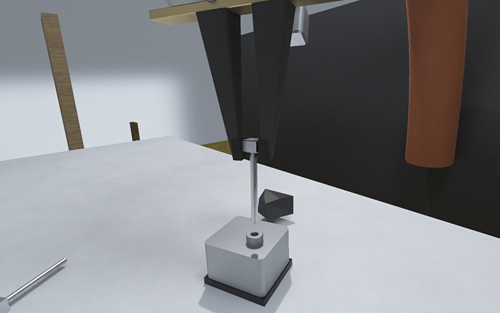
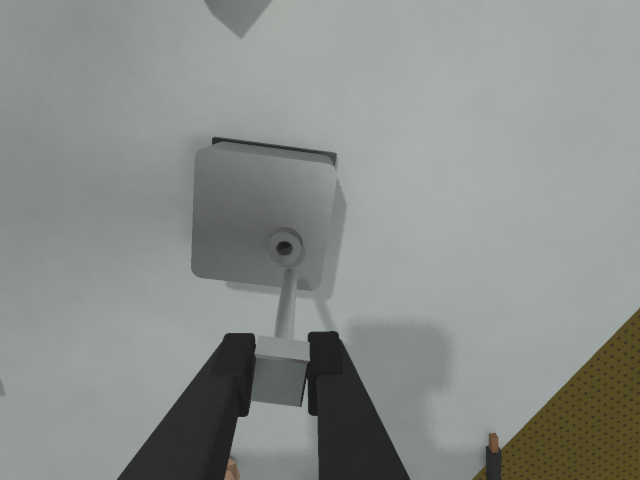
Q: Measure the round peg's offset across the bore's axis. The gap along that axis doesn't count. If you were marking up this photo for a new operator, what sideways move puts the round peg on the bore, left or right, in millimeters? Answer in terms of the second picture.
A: Left, 4 mm
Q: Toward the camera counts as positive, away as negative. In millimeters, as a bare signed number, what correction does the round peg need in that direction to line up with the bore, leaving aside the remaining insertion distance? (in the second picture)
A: 5
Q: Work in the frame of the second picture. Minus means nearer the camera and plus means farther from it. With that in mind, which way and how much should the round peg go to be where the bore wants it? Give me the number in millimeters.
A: -5 mm
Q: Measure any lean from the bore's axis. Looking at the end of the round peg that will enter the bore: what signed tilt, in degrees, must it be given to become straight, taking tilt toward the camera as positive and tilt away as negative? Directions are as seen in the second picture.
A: 3°
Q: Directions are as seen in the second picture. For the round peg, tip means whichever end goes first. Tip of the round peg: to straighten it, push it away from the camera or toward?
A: Toward
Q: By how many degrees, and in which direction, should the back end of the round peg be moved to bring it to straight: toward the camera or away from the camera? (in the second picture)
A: 3°, away from the camera
